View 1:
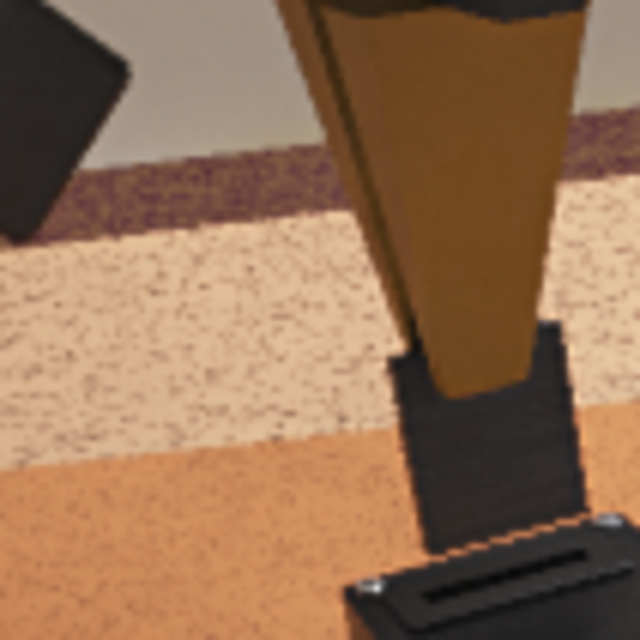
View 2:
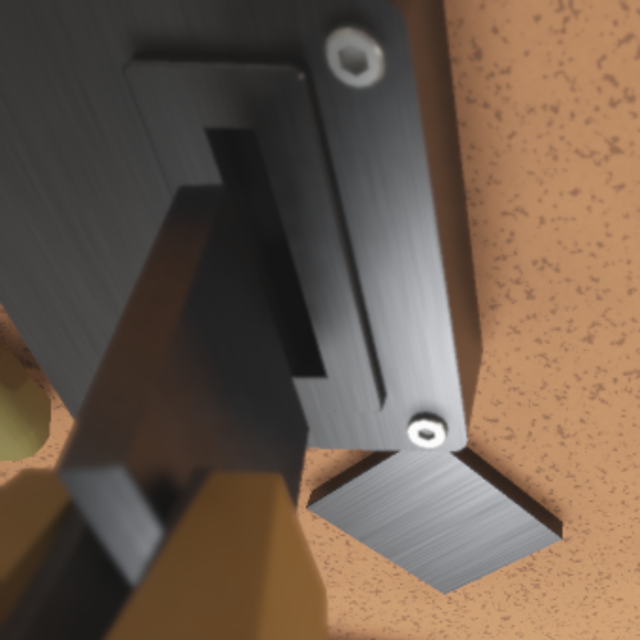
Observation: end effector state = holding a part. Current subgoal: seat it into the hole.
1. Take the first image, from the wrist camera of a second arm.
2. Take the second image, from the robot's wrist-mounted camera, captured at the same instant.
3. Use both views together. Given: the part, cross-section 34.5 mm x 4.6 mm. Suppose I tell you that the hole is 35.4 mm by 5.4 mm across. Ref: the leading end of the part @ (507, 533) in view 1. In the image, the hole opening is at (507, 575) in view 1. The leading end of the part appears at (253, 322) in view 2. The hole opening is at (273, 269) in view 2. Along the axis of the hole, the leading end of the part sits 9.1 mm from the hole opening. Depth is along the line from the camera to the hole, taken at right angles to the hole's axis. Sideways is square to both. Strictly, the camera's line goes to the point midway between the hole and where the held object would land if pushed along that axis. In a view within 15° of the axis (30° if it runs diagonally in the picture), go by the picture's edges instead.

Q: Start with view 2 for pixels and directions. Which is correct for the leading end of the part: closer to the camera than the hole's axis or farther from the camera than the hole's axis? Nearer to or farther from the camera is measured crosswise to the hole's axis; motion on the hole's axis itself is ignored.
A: Farther

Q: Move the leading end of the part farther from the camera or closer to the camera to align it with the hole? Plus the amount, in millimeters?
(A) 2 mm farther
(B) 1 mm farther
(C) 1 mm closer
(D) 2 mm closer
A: C

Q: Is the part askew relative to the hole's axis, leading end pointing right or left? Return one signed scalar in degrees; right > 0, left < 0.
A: -7

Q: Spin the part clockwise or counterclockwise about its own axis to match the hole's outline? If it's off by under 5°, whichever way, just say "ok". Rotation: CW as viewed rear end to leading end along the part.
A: ok
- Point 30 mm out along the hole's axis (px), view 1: (491, 436)
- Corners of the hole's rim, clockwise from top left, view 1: (420, 593), (581, 548), (592, 558), (429, 604)
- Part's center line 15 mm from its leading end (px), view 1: (495, 460)
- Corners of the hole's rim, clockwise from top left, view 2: (203, 127), (254, 128), (328, 378), (289, 377)
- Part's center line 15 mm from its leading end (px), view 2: (230, 411)
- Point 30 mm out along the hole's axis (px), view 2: (181, 446)
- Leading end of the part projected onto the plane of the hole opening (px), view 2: (276, 276)
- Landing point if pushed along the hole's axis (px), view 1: (512, 573)

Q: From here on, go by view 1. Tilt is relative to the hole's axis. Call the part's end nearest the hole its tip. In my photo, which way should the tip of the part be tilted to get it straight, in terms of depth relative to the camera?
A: Away from the camera

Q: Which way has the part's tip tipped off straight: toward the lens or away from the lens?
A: Toward the lens, by 8°.
